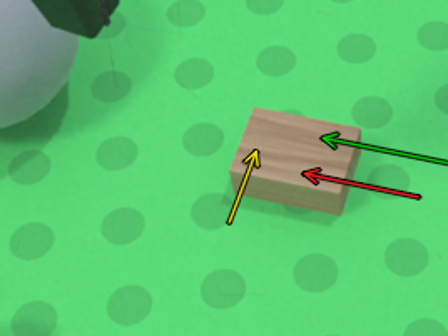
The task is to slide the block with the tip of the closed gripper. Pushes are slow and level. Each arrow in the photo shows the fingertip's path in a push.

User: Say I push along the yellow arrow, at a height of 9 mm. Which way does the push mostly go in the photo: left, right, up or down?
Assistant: up

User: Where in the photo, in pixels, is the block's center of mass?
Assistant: (297, 161)

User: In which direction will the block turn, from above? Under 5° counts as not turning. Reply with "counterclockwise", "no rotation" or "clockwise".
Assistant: clockwise
